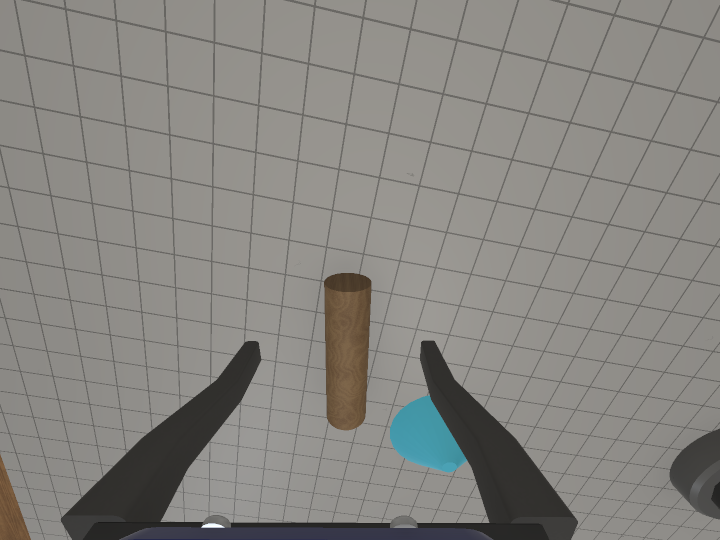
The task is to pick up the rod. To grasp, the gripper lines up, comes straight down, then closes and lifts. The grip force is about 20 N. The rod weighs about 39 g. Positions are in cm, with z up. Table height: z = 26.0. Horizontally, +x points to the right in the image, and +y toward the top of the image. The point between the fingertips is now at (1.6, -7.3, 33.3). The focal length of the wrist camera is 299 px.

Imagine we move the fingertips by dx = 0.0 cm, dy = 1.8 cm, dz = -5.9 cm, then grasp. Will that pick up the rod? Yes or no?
No
